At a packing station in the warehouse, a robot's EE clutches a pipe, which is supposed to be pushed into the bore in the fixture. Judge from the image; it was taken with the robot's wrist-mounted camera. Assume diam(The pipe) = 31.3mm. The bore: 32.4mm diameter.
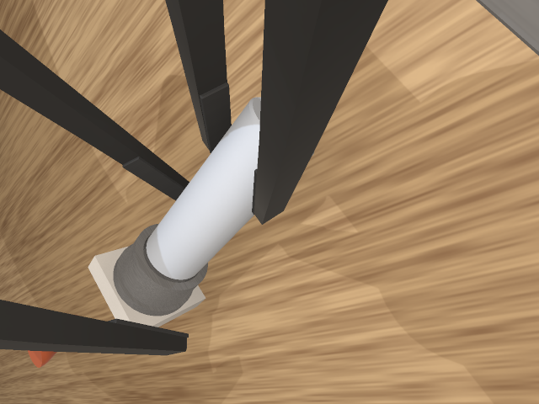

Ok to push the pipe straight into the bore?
Yes. It's lined up and straight, so guide it straight in.

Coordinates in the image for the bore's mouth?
(173, 254)

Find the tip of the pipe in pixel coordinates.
(175, 252)

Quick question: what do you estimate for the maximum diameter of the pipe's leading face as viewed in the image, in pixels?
60 px

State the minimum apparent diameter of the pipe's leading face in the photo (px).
46 px

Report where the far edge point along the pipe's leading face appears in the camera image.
(189, 236)

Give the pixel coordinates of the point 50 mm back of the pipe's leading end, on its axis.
(225, 194)

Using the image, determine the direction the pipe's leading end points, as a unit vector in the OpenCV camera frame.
[-0.59, 0.59, 0.55]

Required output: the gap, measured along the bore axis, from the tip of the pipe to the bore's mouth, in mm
2 mm

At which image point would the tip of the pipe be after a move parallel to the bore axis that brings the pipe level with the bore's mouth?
(173, 254)

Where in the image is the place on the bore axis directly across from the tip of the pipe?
(175, 252)
